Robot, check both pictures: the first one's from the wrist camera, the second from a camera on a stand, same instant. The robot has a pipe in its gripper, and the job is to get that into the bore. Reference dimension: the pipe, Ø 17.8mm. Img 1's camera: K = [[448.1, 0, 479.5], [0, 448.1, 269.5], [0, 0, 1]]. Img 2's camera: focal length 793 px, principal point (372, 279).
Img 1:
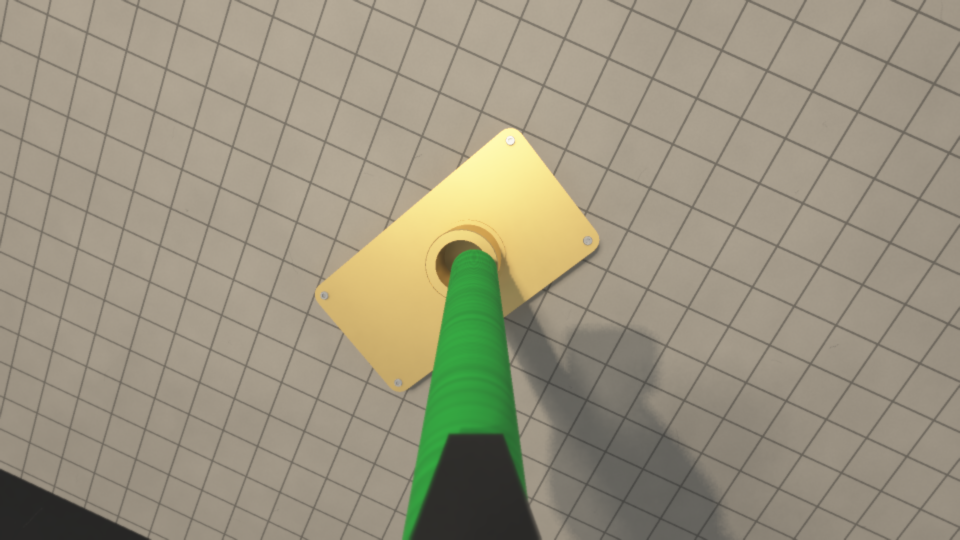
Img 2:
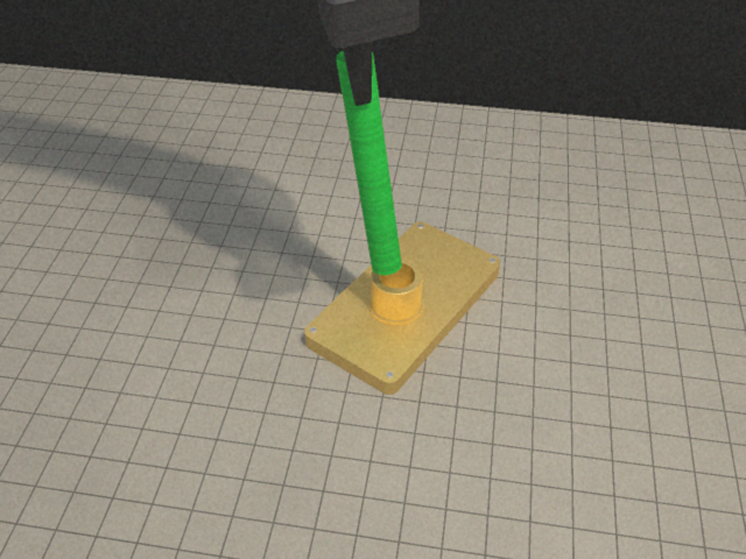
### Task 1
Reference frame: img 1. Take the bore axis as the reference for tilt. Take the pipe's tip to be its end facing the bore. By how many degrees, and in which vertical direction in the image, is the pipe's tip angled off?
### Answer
8° up
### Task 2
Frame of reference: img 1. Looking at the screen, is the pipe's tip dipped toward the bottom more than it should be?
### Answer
No
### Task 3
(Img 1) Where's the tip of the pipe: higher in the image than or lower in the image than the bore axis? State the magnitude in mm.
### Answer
0 mm
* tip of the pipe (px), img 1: (474, 271)
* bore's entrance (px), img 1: (461, 266)
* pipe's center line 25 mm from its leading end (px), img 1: (473, 294)
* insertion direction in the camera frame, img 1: [0.09, -0.18, 0.98]
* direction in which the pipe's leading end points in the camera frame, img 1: [0.00, -0.31, 0.95]
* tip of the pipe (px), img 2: (386, 265)
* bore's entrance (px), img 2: (396, 275)
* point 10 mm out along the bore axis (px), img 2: (397, 263)
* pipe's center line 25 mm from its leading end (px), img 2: (381, 231)
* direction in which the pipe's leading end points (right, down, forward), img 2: [0.13, 0.76, 0.64]
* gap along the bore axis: 9 mm
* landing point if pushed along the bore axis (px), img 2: (386, 276)
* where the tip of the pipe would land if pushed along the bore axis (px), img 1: (476, 267)
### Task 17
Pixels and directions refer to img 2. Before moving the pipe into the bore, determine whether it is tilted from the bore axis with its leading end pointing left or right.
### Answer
right
